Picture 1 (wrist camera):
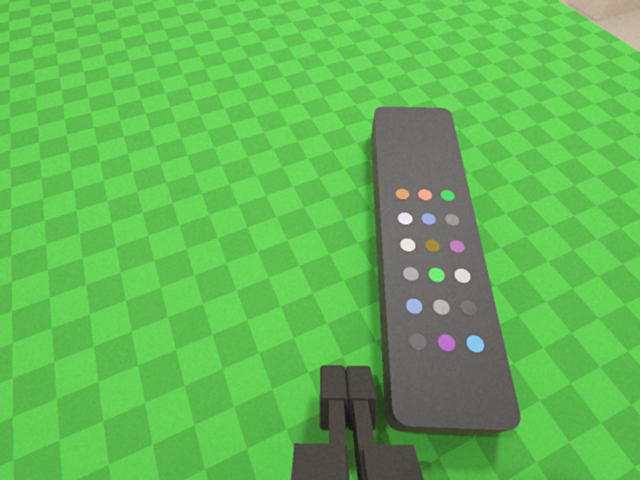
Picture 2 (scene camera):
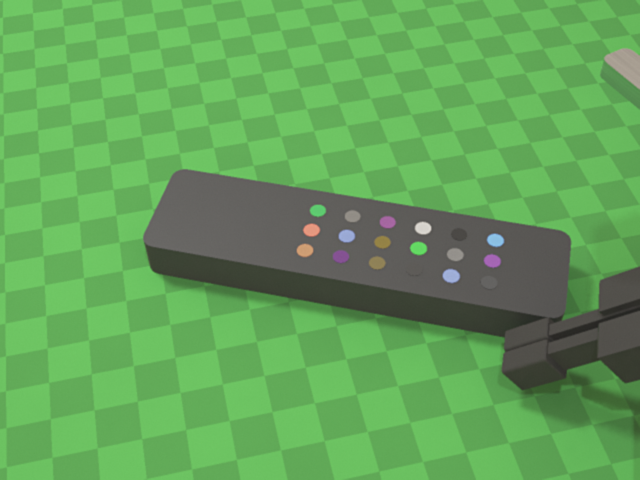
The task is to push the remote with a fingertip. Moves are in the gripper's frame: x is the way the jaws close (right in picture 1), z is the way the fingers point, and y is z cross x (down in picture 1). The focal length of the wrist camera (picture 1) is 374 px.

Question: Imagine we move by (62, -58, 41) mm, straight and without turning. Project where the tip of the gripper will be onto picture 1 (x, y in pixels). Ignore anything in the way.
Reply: (468, 227)

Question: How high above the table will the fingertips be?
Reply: 24 mm

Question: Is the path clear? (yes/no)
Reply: no
